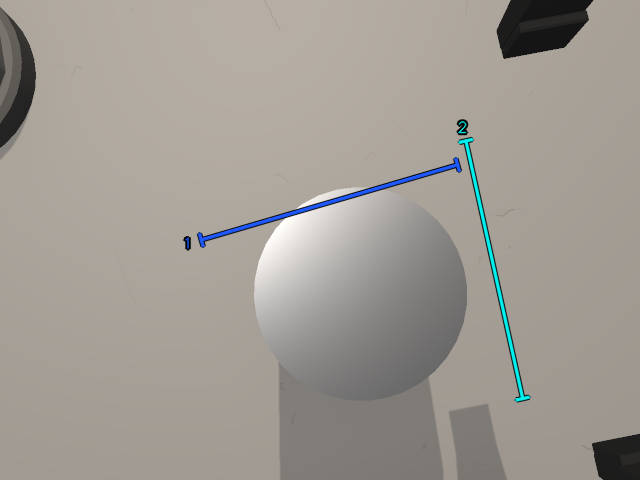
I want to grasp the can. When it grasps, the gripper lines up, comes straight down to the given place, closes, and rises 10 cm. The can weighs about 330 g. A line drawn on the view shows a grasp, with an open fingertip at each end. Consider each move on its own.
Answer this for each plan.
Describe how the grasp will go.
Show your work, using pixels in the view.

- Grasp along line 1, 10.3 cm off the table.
Open fingertips: (201, 239) and (457, 164)
Way in: clear.
The fingers overlap it by 1.9 cm from their tips.
They meet a corner or a slope.
That's too steep for friction to hold.
Answer: It slips out as the fingers close.

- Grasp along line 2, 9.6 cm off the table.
Open fingertips: (465, 140) and (522, 398)
Way in: clear.
Between the pads: nothing. They close 0.8 cm to the side of it.
Answer: The fingers miss it, and close on air.
